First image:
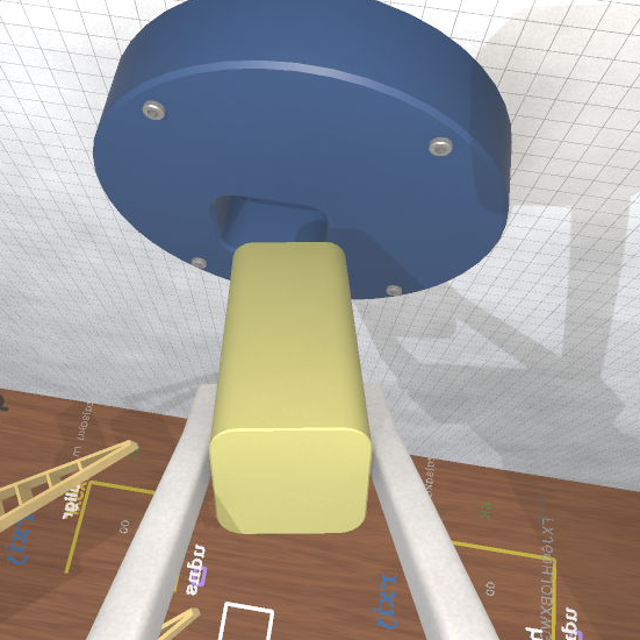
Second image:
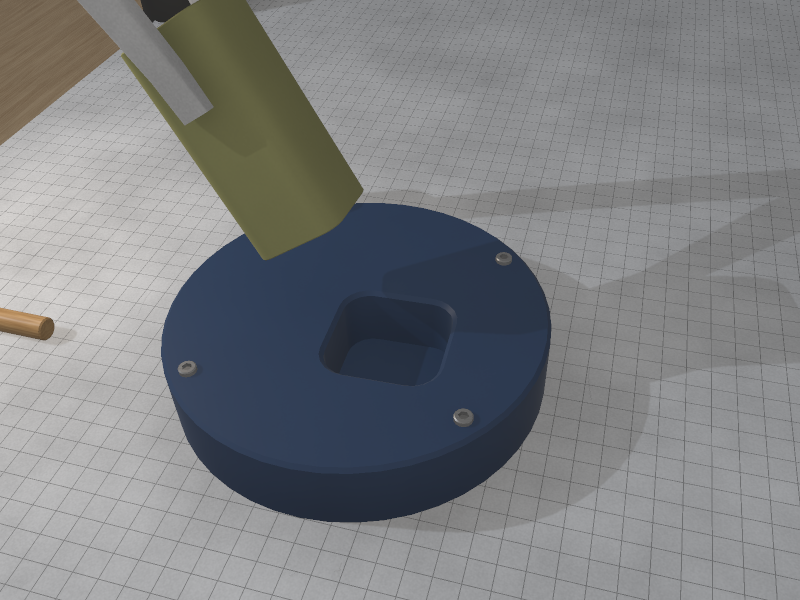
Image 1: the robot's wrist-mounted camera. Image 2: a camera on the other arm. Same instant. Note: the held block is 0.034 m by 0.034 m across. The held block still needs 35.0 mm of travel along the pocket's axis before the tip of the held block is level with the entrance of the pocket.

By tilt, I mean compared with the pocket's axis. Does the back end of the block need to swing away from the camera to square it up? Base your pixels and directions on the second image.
No
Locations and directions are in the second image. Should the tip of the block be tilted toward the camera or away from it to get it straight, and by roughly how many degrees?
Away from the camera, 21°
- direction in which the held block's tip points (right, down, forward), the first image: [-0.01, -0.59, 0.81]
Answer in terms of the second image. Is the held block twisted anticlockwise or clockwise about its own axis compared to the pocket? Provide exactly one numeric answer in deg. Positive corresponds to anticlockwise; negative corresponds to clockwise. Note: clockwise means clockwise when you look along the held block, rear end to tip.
2
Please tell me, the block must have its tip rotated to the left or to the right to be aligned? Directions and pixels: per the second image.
To the left.
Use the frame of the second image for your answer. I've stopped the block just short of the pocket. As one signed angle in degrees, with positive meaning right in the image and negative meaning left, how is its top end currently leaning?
-27°
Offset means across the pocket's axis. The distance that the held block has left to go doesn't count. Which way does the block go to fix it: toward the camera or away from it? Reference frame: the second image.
Toward the camera, 21.9 mm.
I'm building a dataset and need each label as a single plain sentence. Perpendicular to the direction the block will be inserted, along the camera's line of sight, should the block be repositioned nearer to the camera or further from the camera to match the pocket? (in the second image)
It should be repositioned nearer to the camera.
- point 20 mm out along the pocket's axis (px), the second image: [386, 292]
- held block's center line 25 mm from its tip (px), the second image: [273, 162]
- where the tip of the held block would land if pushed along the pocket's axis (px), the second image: [324, 300]
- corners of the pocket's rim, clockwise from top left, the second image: [350, 289], [457, 305], [433, 387], [315, 367]
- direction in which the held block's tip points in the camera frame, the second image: [0.51, 0.79, 0.34]
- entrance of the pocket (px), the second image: [389, 335]
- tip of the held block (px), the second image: [314, 224]
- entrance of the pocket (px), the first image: [271, 232]
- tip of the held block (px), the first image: [289, 289]
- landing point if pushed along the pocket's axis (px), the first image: [306, 194]
